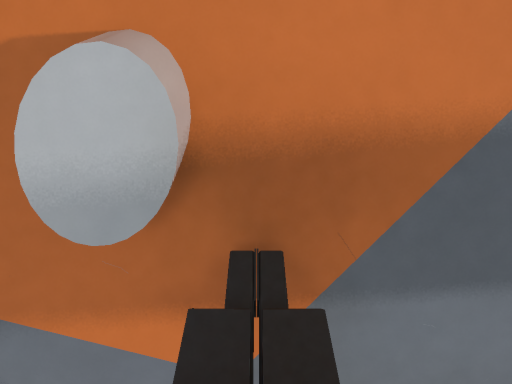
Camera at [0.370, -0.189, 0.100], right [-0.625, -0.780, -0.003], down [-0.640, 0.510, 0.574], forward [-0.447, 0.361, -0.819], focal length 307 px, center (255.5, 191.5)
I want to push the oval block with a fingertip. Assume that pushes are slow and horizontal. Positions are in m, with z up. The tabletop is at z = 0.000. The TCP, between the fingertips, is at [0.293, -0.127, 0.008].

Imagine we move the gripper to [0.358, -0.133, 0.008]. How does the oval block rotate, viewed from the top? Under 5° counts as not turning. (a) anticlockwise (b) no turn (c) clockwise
a

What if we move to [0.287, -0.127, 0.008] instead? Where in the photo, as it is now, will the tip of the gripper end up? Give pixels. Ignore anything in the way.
[266, 265]
